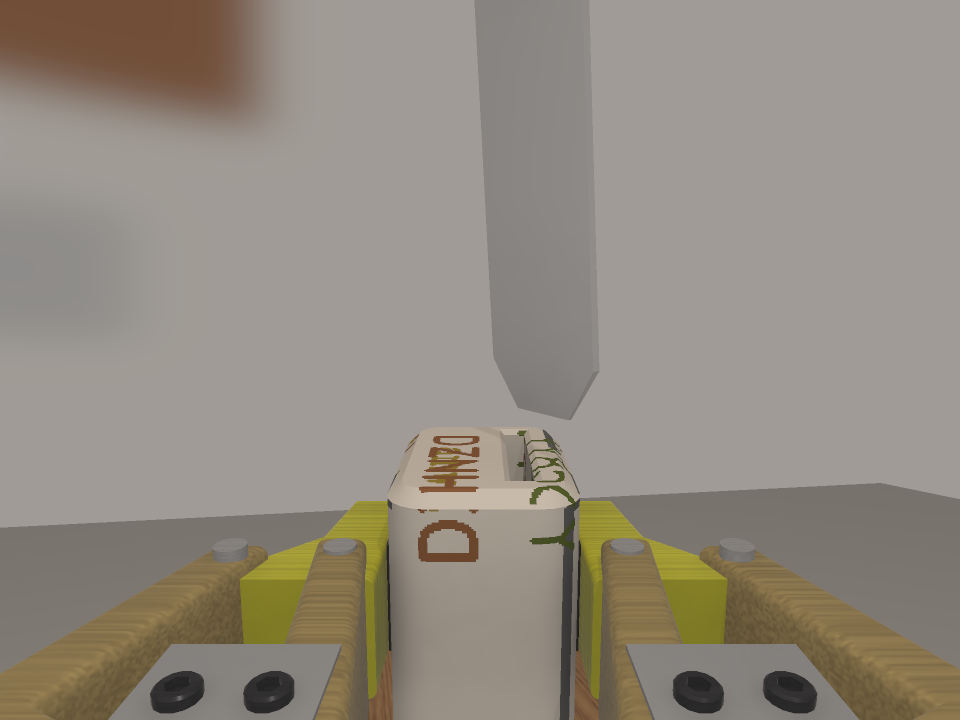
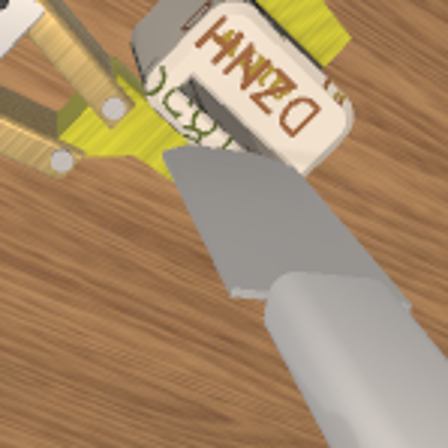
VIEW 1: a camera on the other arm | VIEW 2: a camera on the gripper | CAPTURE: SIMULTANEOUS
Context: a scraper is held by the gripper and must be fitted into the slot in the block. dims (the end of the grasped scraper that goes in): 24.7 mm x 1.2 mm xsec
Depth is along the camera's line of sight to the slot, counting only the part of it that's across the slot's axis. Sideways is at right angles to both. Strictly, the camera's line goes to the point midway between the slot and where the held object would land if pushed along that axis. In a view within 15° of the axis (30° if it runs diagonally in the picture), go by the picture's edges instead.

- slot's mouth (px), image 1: (518,451)
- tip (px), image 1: (543,413)
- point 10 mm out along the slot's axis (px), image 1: (518,391)
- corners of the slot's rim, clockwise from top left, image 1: (504,430), (524,430), (536,478), (510,478)
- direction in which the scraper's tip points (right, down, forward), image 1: [0.06, 0.99, 0.15]
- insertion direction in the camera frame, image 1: [0.00, 0.99, 0.16]
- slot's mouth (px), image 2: (236,130)
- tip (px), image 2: (221,150)
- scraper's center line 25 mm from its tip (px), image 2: (250,193)
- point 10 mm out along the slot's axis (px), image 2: (245,147)
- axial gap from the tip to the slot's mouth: 7 mm
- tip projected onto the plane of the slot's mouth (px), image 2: (215,138)
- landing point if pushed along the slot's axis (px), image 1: (542,454)
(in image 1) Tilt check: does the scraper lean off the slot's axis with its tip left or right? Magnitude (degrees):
3.2 degrees right
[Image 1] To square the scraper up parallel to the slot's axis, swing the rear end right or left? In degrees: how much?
3.2 degrees right
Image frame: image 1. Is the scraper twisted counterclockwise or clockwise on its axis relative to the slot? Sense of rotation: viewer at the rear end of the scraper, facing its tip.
counterclockwise
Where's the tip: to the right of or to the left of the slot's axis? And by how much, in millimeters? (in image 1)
4 mm right
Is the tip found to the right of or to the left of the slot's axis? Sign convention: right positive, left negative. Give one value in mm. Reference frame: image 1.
4
